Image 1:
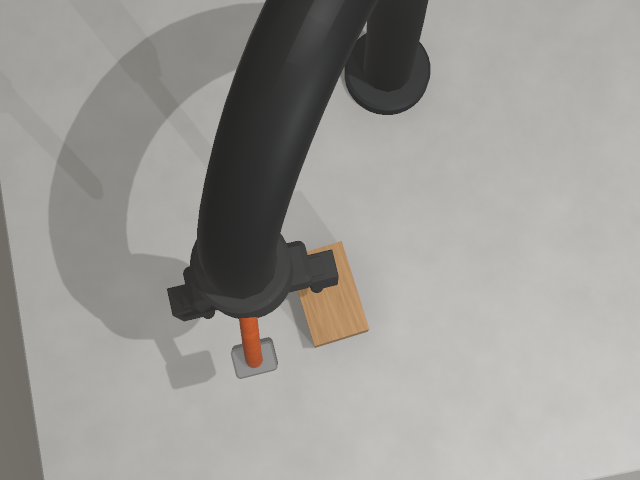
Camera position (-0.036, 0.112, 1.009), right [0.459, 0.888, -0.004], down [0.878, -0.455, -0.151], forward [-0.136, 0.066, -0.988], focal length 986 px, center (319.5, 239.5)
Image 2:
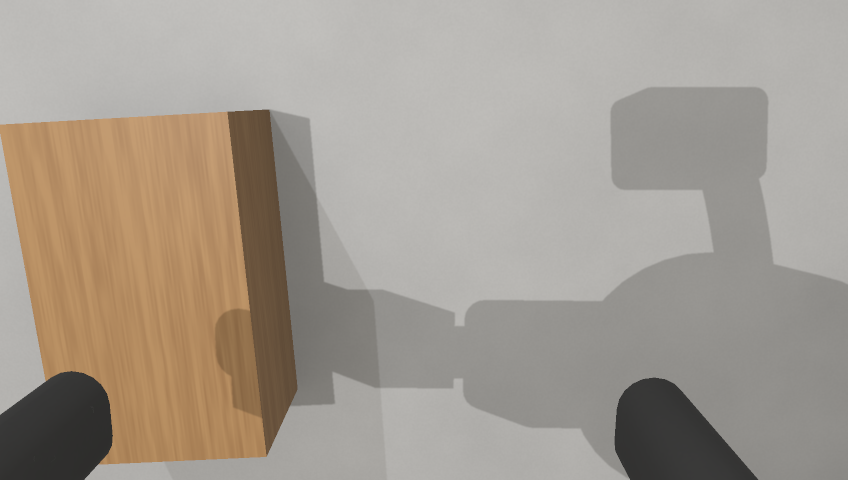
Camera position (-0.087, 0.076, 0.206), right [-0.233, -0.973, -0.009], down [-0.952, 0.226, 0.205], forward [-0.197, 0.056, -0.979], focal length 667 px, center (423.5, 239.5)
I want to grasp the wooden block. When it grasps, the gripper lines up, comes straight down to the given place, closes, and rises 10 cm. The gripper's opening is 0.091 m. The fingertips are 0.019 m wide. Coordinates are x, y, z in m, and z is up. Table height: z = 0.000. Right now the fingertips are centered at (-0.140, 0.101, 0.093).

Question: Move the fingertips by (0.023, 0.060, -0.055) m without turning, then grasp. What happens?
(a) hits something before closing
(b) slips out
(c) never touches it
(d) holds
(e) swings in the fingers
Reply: d

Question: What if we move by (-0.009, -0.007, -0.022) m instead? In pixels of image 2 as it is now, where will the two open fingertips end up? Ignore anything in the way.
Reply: (205, 401) and (623, 405)

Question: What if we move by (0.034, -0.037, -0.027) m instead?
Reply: (290, 170) and (725, 174)

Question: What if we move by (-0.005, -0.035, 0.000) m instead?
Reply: (305, 397) and (807, 402)
